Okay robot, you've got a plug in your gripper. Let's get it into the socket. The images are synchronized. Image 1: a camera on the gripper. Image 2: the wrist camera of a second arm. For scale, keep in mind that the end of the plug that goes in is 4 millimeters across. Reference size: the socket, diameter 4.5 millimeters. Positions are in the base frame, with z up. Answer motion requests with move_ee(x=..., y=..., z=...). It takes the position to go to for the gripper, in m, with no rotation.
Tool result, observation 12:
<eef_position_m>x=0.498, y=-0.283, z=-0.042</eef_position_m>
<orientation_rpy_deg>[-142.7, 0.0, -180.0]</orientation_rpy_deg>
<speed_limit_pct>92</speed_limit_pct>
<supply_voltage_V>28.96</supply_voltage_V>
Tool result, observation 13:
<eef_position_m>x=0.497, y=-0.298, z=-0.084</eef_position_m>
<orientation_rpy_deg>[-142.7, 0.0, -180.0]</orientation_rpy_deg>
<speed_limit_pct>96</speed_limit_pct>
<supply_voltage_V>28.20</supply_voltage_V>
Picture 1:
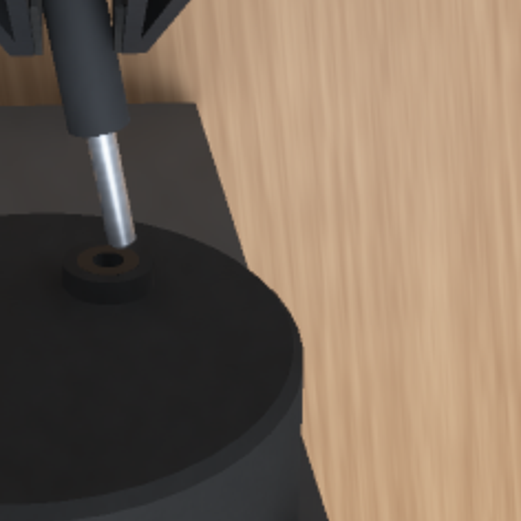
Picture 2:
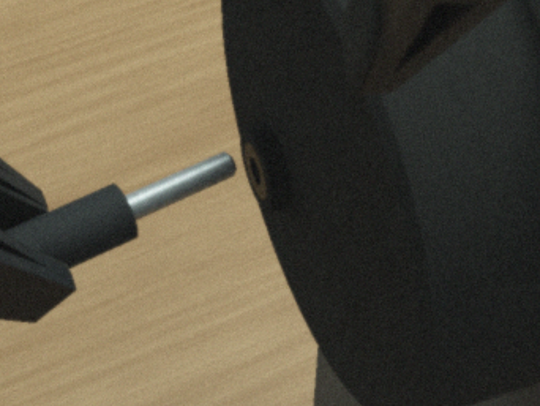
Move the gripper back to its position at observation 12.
move_ee(x=0.498, y=-0.283, z=-0.042)
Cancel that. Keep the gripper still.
move_ee(x=0.497, y=-0.298, z=-0.084)
